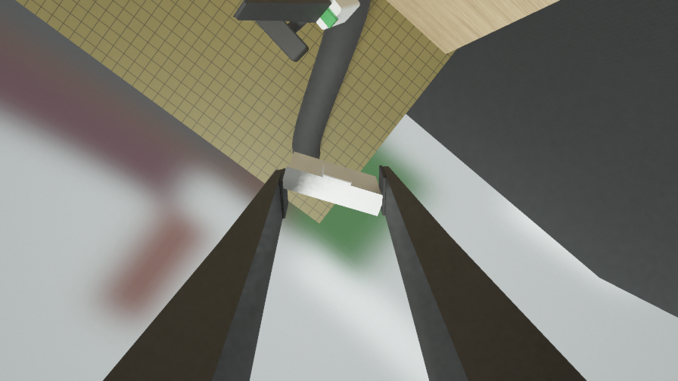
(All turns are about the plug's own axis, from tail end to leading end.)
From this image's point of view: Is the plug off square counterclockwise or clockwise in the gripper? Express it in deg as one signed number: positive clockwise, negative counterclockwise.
19
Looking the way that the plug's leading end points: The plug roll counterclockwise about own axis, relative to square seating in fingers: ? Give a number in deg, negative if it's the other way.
-19
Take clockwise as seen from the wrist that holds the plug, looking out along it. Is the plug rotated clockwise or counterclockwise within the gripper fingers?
clockwise
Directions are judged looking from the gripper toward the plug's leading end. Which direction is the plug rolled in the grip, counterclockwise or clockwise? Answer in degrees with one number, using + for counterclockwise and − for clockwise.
-19
